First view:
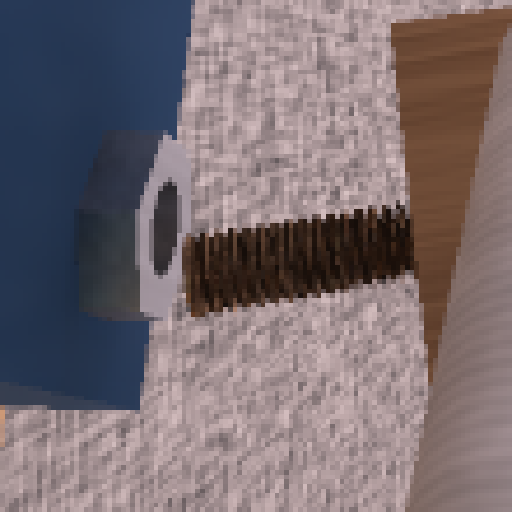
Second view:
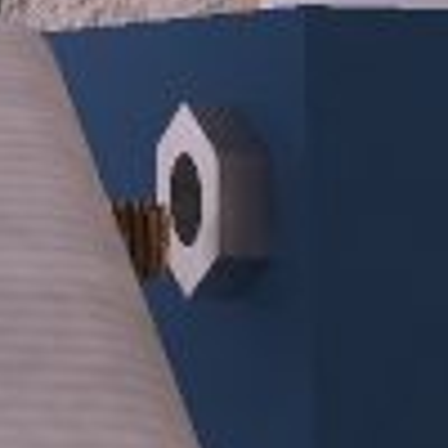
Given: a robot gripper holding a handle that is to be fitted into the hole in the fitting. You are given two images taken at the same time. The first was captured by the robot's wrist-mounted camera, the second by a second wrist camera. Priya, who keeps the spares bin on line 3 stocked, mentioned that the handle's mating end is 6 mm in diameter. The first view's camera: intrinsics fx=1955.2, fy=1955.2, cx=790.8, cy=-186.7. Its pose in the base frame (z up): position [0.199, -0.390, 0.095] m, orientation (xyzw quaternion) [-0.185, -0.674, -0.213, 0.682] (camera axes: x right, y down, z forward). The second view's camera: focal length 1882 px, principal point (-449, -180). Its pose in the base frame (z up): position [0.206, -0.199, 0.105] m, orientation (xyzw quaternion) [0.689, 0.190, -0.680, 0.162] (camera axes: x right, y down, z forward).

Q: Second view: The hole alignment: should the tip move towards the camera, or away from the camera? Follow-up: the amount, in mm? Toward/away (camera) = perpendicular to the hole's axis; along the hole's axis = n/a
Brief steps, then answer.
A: The second view: tip at (163, 243), hole at (185, 199)
The first view: tip at (189, 276), hole at (165, 227)
Let g be the gap along the axis, d the offset away from the second view's camera, and s the offset downward in the second view
s ≈ 3.2 mm
In the second view it looks 1.6 mm out along the axis: 0.94 g + 0.34 d = 1.6
In the first view it looks 3.2 mm across the axis (down is positive): -1.0 d - 0.08 s = 3.2
Solving: g = 3.0 mm, d = -3.5 mm
Answer: Away, 3.5 mm
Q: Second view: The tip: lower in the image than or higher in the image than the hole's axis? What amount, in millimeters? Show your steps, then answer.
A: Tip at (163, 243), hole at (185, 199)
Gap along the axis ≈ 3.0 mm
Pushed straight in, it lands at (204, 244)
Its miss has a component of 44.8 px down in the image
Scale that way ≈ 14.11 px/mm
Offset = 44.8 / 14.11 = 3.2 mm
Answer: Lower, 3.2 mm
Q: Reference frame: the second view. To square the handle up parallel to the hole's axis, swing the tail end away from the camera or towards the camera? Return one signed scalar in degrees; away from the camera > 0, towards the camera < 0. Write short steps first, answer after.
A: If it were straight, the handle would be seen about 71° from end-on
It's seen about 82° from end-on
Its tail end leans 82 - 71 = 11° away from the camera, so its tip points towards the camera
Answer: -11
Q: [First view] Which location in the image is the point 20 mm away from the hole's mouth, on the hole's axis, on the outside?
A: (446, 236)
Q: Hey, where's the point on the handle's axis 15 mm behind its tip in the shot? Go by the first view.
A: (408, 241)
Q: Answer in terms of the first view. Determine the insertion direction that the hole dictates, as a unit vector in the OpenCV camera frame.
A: [-1.00, -0.03, -0.02]
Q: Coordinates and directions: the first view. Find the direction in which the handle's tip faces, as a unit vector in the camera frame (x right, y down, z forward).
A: [-0.98, 0.13, -0.16]
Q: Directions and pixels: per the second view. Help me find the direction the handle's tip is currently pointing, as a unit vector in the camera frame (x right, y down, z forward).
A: [0.98, 0.08, -0.19]
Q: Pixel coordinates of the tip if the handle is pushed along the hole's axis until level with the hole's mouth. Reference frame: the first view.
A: (146, 275)
